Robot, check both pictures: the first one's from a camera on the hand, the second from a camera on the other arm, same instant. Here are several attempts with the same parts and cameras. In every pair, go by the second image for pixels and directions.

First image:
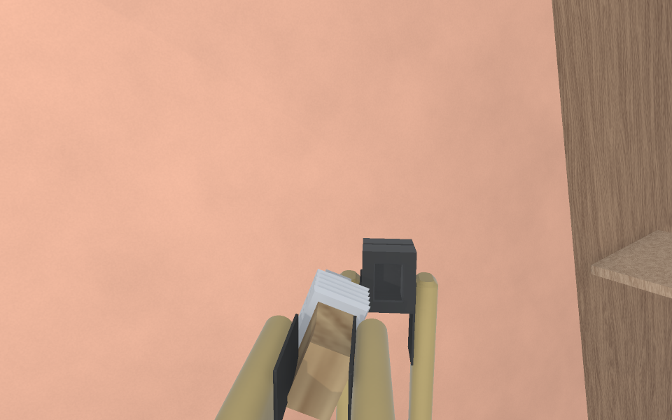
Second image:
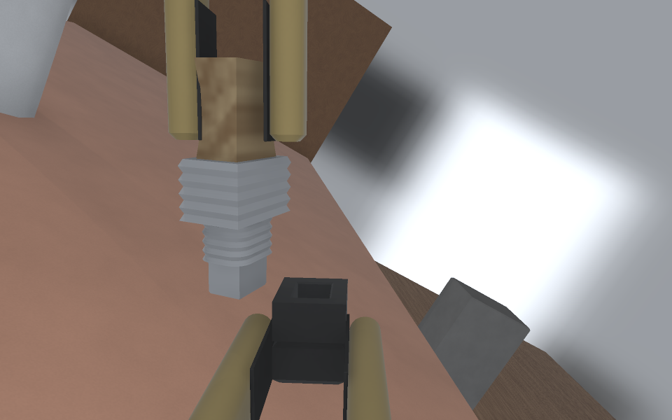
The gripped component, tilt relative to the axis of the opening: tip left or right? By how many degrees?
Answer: left, 0.8°

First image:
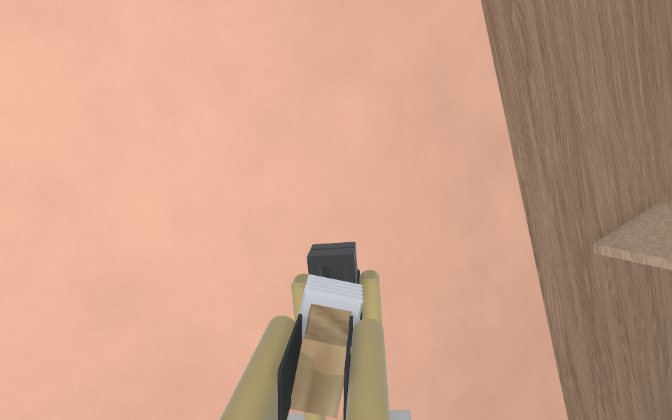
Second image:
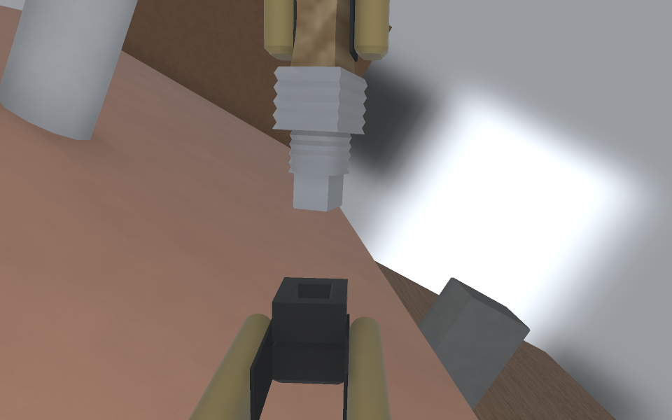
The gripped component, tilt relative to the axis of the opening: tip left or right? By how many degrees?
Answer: left, 2.0°
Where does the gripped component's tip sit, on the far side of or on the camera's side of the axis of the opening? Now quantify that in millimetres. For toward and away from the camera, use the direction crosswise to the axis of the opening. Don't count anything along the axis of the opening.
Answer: far side, 2.4 mm

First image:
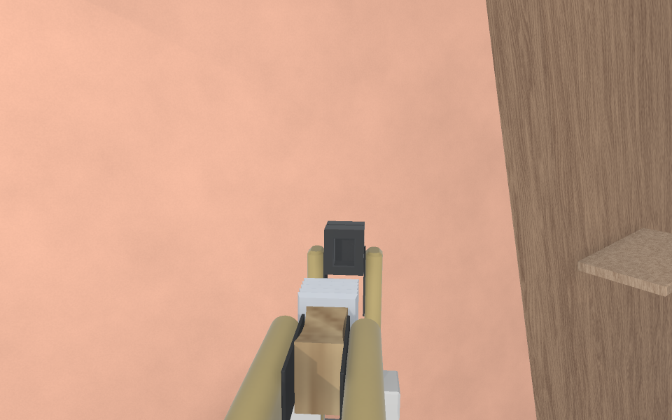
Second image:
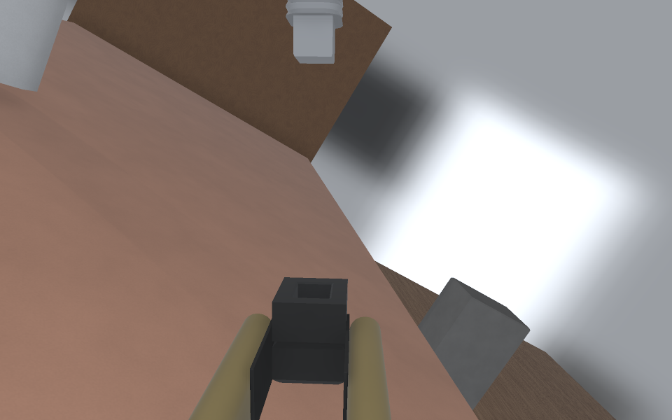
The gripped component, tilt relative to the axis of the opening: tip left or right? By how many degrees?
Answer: 0.0°
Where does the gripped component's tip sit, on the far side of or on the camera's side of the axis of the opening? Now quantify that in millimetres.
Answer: 0.0 mm

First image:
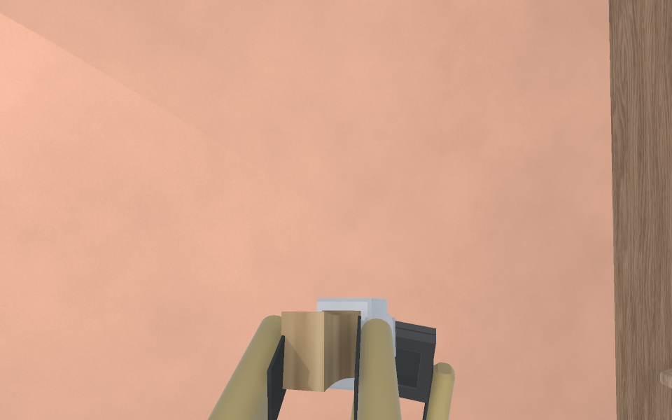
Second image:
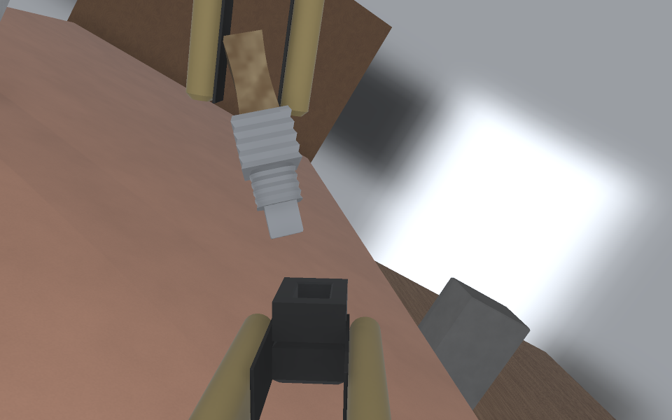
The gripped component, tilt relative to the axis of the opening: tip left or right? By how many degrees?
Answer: right, 13.2°
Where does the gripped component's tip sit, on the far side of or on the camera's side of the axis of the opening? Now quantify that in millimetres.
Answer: far side, 15.8 mm

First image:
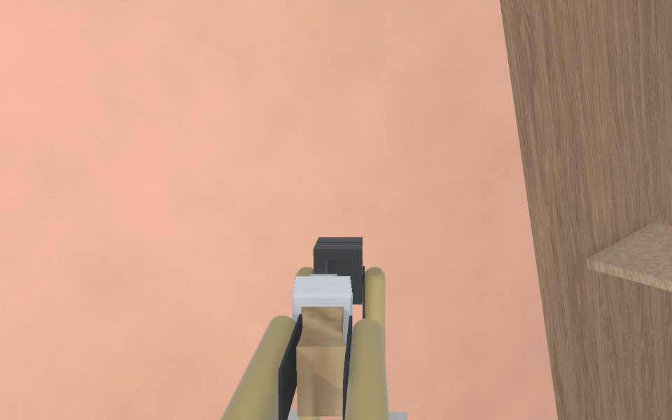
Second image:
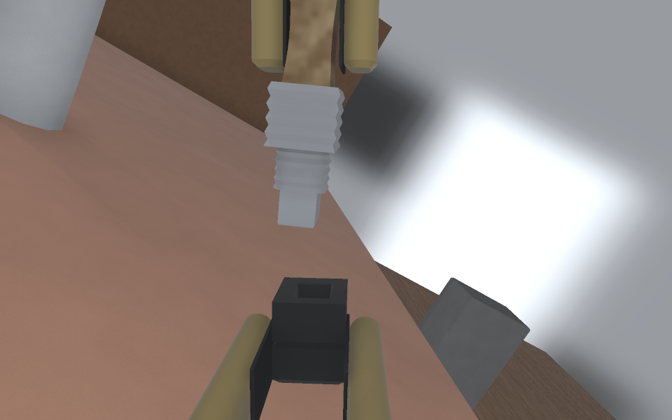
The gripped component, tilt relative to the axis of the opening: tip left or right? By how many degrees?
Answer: left, 4.4°
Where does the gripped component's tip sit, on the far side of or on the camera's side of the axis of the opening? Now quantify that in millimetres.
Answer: far side, 1.2 mm
